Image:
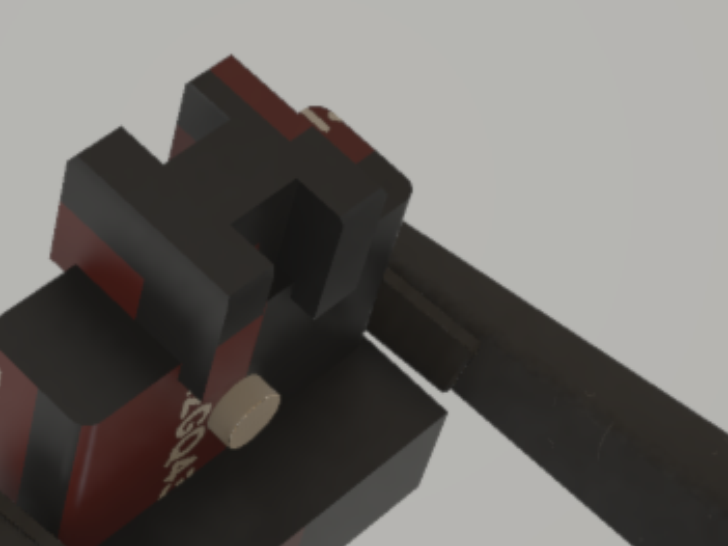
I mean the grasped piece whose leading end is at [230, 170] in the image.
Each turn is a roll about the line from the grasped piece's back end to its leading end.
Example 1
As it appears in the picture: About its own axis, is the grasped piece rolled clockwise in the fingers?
Yes

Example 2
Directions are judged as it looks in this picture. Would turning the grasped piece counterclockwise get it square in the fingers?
Yes

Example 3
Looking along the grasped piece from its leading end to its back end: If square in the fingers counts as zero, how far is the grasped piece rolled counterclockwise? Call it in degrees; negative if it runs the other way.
-9.1

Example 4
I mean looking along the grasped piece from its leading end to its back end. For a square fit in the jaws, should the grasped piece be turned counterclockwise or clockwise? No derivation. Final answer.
Counterclockwise
